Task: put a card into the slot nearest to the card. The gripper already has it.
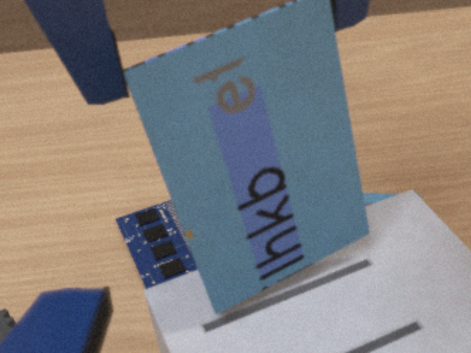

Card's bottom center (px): (295, 272)
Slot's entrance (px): (289, 292)
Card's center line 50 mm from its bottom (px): (260, 145)
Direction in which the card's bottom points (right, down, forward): [0.15, 0.77, 0.62]
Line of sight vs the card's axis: 44°
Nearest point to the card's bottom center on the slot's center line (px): (288, 278)
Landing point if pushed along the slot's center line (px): (296, 286)
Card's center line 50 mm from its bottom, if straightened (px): (282, 141)
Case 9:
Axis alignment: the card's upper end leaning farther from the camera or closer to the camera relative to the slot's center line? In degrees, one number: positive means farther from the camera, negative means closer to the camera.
0
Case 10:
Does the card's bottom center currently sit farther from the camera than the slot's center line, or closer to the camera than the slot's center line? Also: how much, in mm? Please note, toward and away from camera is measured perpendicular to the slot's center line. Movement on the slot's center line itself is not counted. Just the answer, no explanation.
Farther, 2.3 mm
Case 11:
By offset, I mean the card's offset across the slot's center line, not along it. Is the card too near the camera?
No
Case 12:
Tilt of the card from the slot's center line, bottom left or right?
Right
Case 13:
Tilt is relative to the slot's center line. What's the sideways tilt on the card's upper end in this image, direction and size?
Left, 7°
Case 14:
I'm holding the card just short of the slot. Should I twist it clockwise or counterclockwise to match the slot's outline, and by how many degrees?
Clockwise, 3 degrees.
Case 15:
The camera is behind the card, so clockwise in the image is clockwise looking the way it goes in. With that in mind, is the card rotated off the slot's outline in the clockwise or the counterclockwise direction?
It's rotated off in the counterclockwise direction.
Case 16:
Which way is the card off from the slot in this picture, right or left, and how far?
Right, 2.2 mm
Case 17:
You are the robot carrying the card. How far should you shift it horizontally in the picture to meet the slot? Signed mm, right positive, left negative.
-2.2 mm
